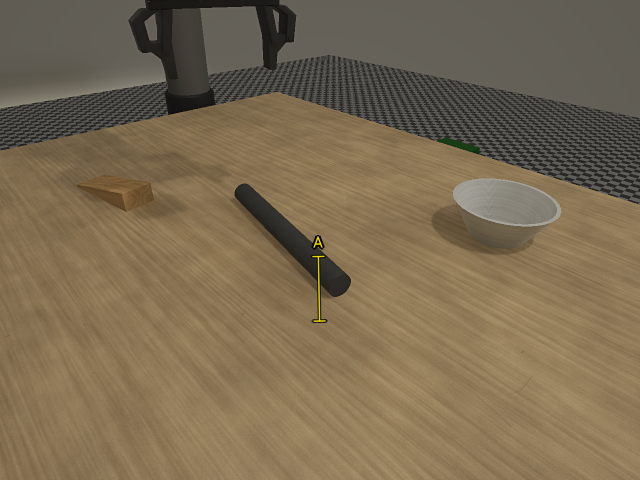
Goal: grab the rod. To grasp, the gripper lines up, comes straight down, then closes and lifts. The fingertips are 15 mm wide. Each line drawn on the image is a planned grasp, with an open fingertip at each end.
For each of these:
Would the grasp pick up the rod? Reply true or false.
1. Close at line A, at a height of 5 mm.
false
